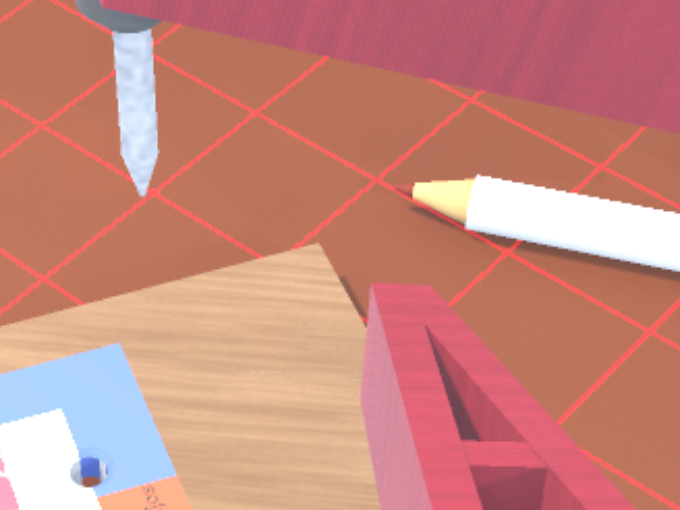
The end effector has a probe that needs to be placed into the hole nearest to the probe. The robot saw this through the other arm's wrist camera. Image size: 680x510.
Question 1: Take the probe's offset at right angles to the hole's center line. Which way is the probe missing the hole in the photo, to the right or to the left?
It's missing it to the right.

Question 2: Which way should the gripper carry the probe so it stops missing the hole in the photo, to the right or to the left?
It should carry it to the left.

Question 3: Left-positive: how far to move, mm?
7.4 mm

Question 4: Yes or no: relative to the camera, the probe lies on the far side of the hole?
Yes

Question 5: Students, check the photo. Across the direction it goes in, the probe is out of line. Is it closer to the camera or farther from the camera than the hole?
Farther

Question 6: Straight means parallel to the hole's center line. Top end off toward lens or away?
away

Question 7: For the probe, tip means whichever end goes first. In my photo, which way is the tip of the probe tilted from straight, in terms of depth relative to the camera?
Toward the camera
